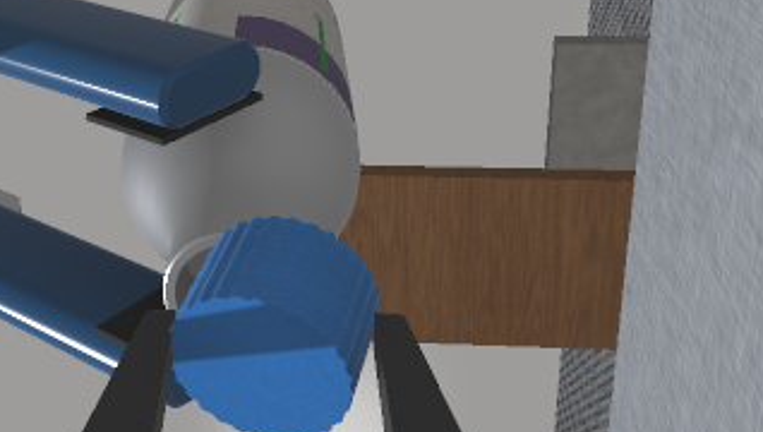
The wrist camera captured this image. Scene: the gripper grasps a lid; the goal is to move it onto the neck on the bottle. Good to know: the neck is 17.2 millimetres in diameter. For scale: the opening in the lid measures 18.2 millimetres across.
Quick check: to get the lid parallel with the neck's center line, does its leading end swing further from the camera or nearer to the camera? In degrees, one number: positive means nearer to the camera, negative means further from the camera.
-13
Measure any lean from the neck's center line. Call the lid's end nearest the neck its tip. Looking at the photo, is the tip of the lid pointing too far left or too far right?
It's pointing too far right.
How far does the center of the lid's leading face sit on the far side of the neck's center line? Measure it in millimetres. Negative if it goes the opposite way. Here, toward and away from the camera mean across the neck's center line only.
-3.6
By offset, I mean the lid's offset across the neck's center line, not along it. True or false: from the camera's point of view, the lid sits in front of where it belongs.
True
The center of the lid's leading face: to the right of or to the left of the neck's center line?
Right
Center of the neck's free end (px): (229, 293)
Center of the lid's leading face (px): (292, 287)
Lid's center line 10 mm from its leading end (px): (268, 346)
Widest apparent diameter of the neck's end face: 135 px
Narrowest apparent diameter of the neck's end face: 117 px
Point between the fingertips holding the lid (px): (274, 324)
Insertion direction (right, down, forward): [0.01, -0.31, 0.95]
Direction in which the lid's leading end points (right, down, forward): [0.30, -0.49, 0.82]
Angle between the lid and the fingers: 21°
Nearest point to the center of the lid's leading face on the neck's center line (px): (228, 311)
